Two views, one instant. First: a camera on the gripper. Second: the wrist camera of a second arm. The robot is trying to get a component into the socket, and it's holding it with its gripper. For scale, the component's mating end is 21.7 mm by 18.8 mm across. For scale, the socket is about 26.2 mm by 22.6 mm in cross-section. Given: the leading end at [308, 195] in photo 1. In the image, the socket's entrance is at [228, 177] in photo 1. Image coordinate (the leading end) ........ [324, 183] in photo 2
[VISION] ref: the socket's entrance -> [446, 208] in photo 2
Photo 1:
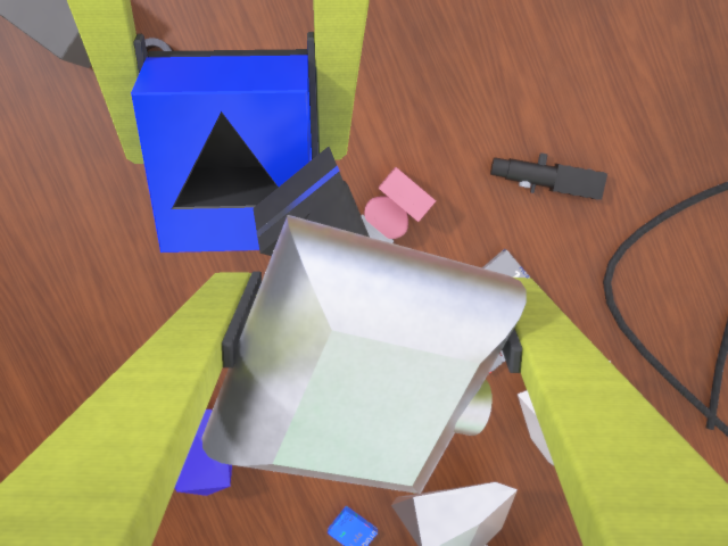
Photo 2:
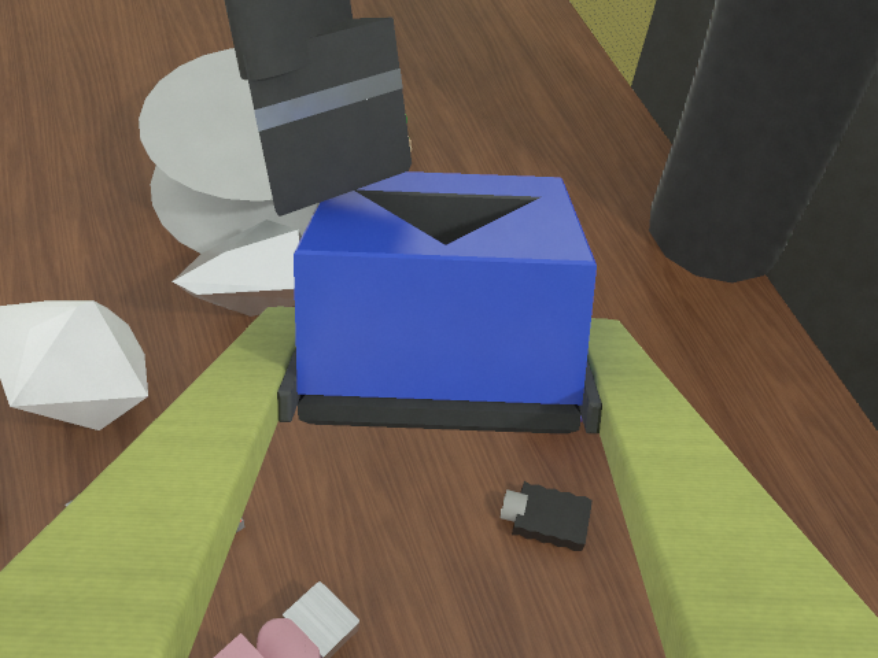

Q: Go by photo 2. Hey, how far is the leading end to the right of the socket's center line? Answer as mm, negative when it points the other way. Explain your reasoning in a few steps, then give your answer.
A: Leading end at [324, 183], socket at [446, 208]
Gap along the axis ≈ 1.9 mm
Pushed straight in, it lands at [324, 196]
Its miss has a component of 122.5 px to the left
Scale that way ≈ 7.23 px/mm
Offset = 122.5 / 7.23 = 16.9 mm
Final answer: -16.9

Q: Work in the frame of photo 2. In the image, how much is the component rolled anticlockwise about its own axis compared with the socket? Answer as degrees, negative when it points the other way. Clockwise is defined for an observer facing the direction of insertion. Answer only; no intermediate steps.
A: -23

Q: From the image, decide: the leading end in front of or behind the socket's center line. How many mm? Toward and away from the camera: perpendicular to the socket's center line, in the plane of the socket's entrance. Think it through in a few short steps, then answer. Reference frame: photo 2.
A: Photo 2: leading end at [324, 183], socket at [446, 208]
Photo 1: leading end at [308, 195], socket at [228, 177]
Let g be the gap along the axis, d the offset away from photo 2's camera, and s the offset to the right in photo 2
s ≈ -17.0 mm
In photo 2 it looks 2.9 mm out along the axis: 0.96 g + 0.28 d + 0.02 s = 2.9
In photo 1 it looks 0.6 mm out along the axis: 0.51 g + 0.82 d + 0.26 s = 0.6
Solving: g = 1.9 mm, d = 4.9 mm
Final answer: Behind, 4.9 mm

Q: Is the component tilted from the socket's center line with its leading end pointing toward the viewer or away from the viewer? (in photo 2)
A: Away

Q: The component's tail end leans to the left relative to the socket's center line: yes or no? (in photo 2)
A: Yes

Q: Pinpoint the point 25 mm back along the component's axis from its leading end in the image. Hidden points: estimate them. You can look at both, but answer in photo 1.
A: [325, 250]

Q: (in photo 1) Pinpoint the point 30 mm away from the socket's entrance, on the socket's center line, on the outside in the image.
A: [215, 258]

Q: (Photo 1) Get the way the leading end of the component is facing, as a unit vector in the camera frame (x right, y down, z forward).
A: [-0.19, -0.51, 0.84]

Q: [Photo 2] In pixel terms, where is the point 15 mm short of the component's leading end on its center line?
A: [305, 76]

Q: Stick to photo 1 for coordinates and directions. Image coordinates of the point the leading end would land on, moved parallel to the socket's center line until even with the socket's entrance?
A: [308, 190]

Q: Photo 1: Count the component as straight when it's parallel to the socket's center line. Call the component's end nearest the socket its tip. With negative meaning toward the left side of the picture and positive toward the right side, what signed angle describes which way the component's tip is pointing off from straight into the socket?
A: -7°

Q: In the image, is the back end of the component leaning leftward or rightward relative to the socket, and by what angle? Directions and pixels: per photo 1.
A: Rightward, 7°
